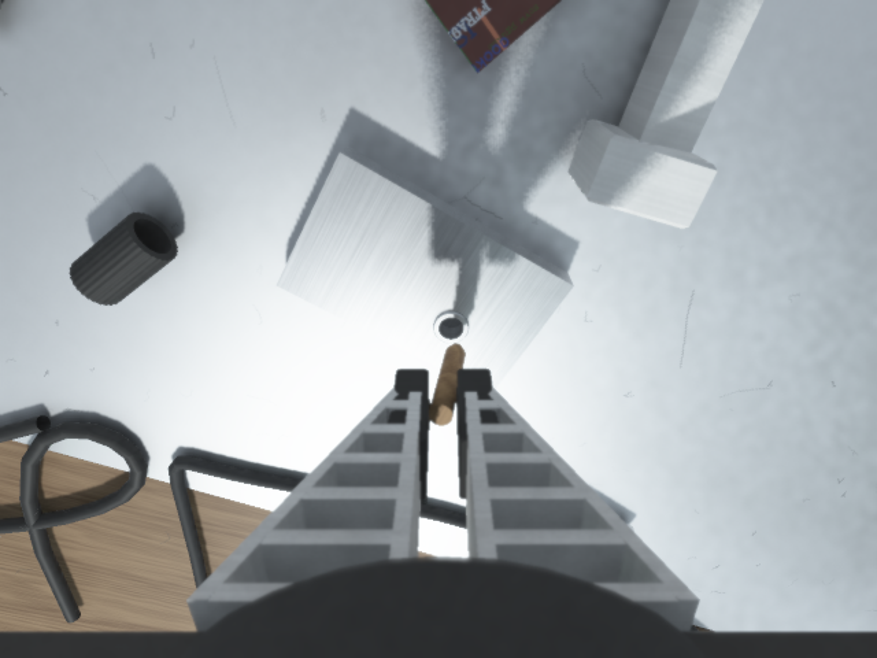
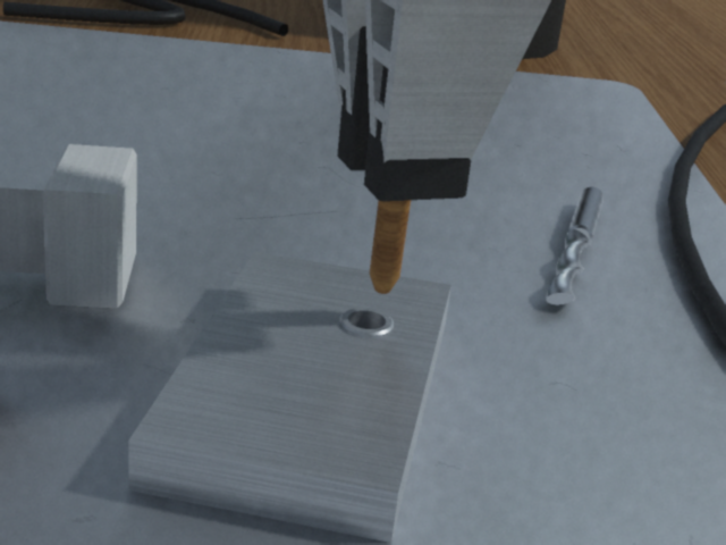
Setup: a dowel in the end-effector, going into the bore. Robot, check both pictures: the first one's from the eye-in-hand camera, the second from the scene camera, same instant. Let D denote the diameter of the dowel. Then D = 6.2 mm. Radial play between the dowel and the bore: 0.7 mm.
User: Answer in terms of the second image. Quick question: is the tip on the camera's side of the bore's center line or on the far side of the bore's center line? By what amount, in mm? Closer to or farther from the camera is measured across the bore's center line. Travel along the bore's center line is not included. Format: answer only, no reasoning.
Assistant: 2.9 mm to the far side
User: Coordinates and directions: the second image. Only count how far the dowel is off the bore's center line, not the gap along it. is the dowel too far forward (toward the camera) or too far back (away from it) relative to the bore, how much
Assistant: too far back, 2.9 mm
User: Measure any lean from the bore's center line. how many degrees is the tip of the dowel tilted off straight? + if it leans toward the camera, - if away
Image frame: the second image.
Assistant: -7°
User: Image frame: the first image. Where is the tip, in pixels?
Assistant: (456,347)
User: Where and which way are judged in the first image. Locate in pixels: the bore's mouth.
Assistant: (451,328)
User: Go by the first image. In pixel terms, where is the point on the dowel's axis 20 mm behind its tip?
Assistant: (447,384)
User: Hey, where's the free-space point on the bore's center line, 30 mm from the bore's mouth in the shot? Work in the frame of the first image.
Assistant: (449,385)
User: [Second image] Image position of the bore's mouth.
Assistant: (366,319)
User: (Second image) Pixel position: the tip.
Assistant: (382,289)
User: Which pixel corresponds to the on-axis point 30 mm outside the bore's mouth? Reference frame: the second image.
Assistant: (382,179)
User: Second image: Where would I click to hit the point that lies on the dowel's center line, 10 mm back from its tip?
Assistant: (388,246)
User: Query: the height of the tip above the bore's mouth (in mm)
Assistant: 5.6
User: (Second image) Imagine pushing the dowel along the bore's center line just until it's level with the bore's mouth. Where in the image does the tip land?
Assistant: (379,314)
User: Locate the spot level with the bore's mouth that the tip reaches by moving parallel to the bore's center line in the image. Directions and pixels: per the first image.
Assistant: (456,338)
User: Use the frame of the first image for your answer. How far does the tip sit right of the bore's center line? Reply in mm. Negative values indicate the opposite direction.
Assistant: 1.8
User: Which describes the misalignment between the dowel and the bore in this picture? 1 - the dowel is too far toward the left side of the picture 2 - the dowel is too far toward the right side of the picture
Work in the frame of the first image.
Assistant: 2
